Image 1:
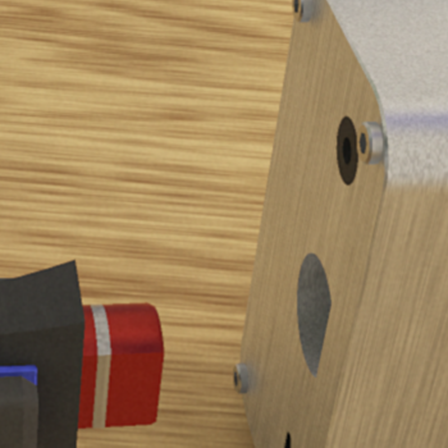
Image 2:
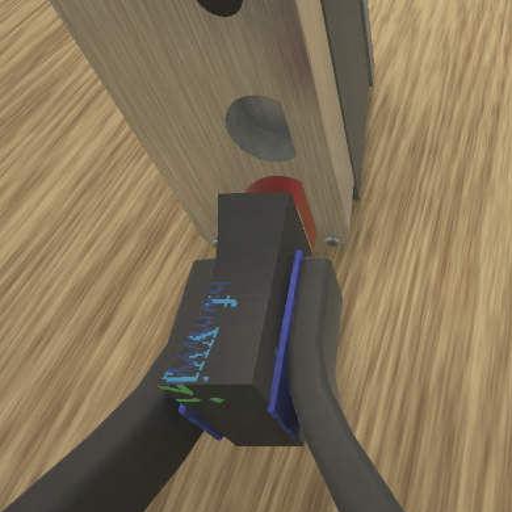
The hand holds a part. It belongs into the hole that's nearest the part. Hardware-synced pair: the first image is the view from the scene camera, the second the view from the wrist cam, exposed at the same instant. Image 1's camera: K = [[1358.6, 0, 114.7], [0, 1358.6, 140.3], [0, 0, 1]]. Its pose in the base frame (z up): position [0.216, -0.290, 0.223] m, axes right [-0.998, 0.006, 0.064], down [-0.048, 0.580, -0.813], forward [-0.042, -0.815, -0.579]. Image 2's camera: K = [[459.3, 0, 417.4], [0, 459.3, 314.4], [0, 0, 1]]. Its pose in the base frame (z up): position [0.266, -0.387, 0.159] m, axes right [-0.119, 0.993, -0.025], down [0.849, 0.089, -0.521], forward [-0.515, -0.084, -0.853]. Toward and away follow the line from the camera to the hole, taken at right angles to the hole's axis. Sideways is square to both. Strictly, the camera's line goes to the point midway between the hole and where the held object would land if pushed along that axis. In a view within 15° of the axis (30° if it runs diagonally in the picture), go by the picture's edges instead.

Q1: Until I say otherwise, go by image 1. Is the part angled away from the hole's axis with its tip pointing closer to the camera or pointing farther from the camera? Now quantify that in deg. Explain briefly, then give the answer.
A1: If it were straight, the part would be seen about 80° from end-on
It's seen about 81° from end-on
Its tail end leans 81 - 80 = 1° farther from the camera, so its tip points closer to the camera
So: 1° closer
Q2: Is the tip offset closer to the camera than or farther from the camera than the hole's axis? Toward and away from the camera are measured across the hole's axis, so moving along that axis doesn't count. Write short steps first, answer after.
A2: Image 1: tip at (155, 363), hole at (314, 315)
Image 2: tip at (287, 206), hole at (266, 130)
Let g be the gap along the axis, d the offset away from image 1's camera, and s the offset downward in image 1
s ≈ 5.7 mm
In image 1 it looks 22.0 mm out along the axis: 0.96 g + 0.28 d = 22.0
In image 2 it looks 12.5 mm out along the axis: 0.64 g + 0.73 d + 0.23 s = 12.5
Solving: g = 24.8 mm, d = -6.4 mm
So: closer
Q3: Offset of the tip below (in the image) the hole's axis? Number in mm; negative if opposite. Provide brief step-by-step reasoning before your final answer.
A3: Tip at (155, 363), hole at (314, 315)
Gap along the axis ≈ 24.8 mm
Pushed straight in, it lands at (329, 355)
Its miss has a component of 40.5 px down in the image
Scale that way ≈ 7.1 px/mm
Offset = 40.5 / 7.1 = 5.7 mm
So: +5.7
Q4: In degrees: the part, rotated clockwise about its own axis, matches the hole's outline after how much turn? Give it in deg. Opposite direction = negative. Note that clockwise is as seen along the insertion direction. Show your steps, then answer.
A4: Across its tip, its midline runs from (148, 332) to (162, 397)
Matched to the hole, that would run from (148, 332) to (162, 397)
So it's rolled about 0°
So: 0
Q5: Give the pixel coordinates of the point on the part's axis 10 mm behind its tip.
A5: (83, 367)
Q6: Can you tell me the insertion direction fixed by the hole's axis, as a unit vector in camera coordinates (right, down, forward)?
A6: [0.99, -0.03, 0.14]
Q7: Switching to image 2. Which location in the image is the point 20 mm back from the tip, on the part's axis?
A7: (270, 285)
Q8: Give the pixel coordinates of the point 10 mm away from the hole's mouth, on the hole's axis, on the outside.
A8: (258, 159)
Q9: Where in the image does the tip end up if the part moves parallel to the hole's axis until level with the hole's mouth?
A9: (302, 128)
